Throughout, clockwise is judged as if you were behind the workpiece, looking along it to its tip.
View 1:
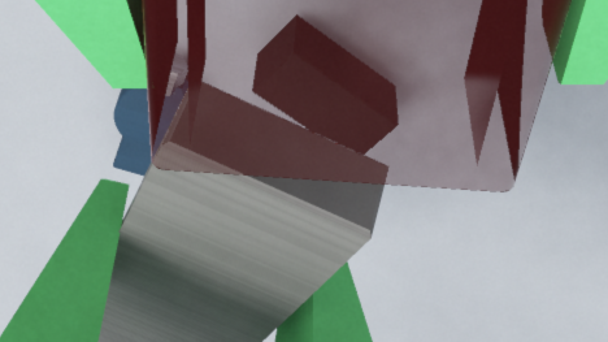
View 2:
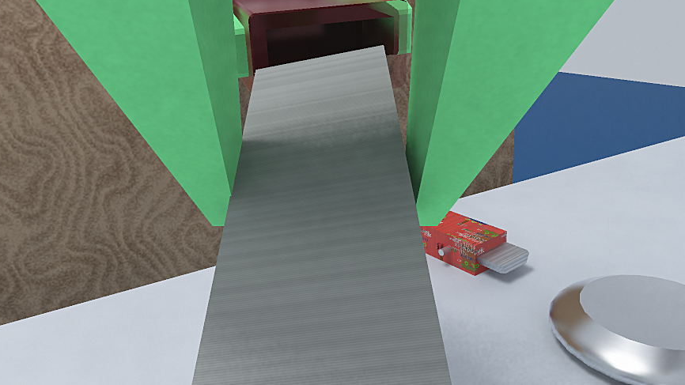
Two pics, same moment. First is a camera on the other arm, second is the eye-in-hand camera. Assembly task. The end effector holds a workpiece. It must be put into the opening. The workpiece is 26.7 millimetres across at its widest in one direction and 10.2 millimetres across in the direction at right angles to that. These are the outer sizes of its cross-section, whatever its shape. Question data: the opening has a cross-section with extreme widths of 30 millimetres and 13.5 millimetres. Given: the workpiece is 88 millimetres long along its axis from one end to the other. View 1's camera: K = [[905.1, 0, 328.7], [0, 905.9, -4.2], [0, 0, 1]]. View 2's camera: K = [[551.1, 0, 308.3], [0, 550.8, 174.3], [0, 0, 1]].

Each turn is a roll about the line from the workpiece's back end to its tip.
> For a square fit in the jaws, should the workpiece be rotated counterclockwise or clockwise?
clockwise
